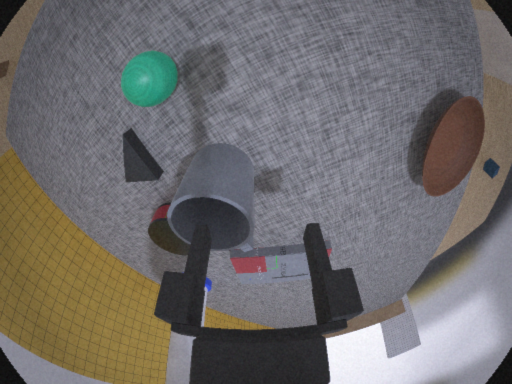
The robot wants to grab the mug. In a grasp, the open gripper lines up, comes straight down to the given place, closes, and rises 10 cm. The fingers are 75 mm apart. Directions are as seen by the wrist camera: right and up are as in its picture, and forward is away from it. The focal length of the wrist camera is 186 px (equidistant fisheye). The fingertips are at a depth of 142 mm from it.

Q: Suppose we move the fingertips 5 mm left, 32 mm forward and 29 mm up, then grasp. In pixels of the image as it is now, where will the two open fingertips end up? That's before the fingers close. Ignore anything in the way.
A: [212, 195] and [291, 193]

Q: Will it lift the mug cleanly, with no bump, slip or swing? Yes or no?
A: Yes

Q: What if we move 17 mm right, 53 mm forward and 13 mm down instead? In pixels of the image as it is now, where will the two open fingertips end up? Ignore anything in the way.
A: [237, 234] and [306, 232]

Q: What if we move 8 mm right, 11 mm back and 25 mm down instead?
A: [218, 268] and [316, 265]
